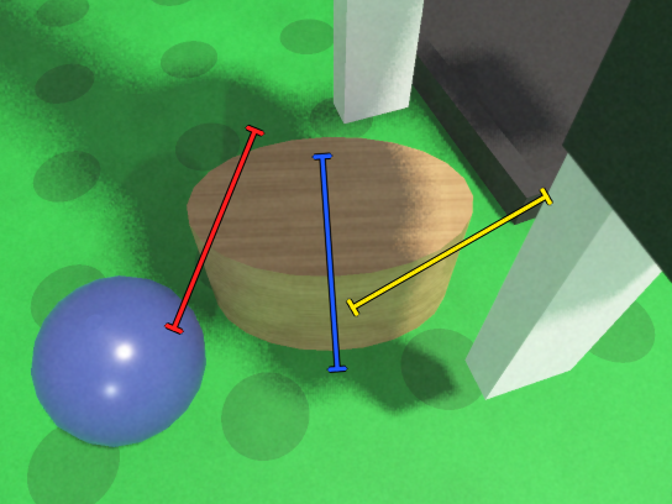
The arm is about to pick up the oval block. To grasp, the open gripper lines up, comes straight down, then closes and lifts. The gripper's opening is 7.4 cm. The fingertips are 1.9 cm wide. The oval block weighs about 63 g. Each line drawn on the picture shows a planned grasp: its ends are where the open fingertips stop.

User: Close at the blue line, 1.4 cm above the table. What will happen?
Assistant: It's held firmly, and lifts cleanly.
